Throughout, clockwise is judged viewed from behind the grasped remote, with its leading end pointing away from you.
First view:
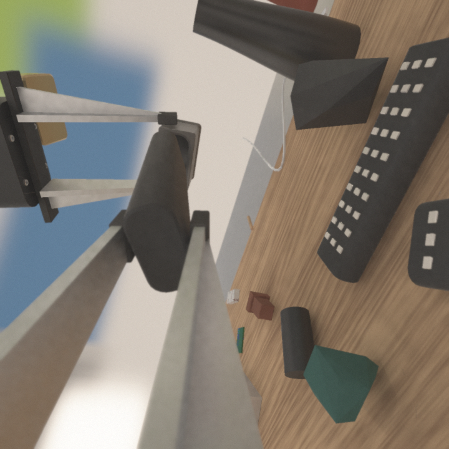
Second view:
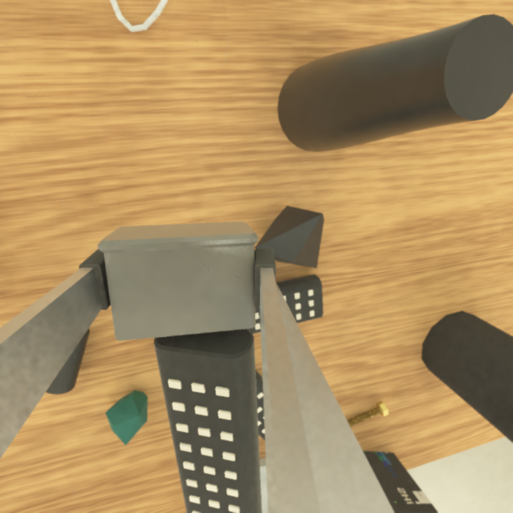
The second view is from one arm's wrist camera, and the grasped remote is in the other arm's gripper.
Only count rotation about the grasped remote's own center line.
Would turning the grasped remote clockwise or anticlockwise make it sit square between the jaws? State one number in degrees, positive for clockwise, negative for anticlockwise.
13
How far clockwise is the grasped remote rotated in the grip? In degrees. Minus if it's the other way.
-13
